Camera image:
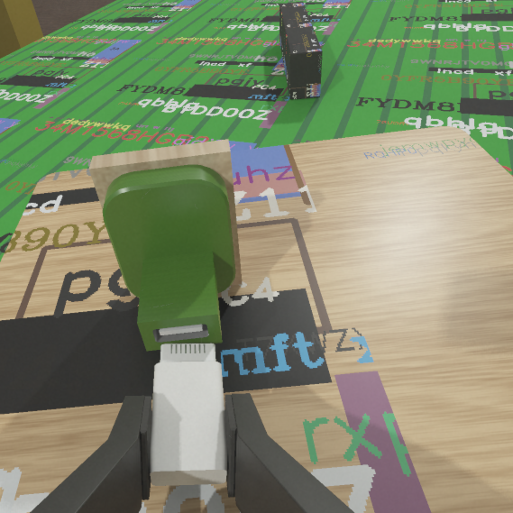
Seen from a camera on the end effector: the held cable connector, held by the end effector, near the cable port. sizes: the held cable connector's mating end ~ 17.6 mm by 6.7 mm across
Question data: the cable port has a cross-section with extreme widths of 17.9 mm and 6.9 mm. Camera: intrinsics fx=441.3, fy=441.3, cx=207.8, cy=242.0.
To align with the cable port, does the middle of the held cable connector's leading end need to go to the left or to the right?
left
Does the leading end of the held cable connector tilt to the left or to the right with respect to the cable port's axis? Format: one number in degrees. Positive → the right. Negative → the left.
0.6
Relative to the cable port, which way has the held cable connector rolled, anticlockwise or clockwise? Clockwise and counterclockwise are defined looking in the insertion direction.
clockwise
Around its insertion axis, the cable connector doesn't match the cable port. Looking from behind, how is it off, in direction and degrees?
Clockwise by 7.9°
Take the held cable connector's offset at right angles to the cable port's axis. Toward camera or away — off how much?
4.8 mm away from the camera.
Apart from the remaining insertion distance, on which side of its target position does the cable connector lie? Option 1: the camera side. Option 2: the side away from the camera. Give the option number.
2
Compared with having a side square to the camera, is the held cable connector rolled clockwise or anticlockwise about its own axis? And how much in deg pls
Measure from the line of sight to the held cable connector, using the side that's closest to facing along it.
0.0°
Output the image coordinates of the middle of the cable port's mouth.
x=180, y=333
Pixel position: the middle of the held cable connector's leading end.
x=188, y=349
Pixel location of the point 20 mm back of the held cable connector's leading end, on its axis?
x=188, y=405
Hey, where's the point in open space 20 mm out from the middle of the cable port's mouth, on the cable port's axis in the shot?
x=181, y=387
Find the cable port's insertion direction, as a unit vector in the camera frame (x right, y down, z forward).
[-0.05, -0.65, 0.76]
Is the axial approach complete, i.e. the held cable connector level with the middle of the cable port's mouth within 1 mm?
no
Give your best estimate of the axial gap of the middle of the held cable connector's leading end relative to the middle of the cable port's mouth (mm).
2.9
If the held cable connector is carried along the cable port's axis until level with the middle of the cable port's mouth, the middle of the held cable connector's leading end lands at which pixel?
x=187, y=342
